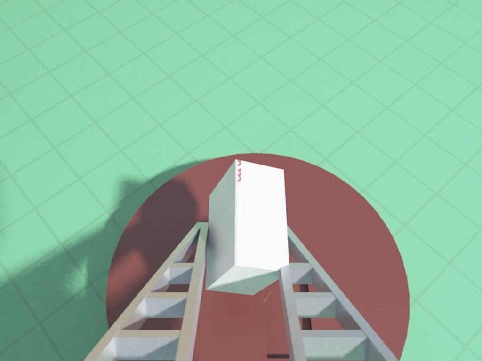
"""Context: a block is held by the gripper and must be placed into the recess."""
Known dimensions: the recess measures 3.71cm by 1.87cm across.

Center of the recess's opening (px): (288, 311)
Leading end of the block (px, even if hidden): (230, 243)
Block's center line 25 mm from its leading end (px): (257, 216)
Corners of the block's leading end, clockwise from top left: (210, 197), (250, 205), (251, 293), (206, 288)
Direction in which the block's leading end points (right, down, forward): [-0.37, 0.46, 0.80]
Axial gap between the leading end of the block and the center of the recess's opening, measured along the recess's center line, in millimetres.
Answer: Can't tell exactly from nearly end-on: probably 26 to 46 mm. A side view would help.
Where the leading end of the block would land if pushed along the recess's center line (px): (232, 276)
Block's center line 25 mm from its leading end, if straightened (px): (227, 214)
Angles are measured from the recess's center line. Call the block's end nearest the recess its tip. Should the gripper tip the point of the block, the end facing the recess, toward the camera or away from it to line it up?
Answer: Away from it
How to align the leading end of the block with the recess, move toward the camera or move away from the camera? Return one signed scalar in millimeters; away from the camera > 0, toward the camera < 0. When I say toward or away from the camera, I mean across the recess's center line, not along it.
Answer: -11.9
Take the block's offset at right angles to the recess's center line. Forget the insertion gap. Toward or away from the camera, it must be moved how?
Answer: Toward the camera
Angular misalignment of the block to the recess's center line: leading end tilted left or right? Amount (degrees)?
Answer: Left, 22.0°
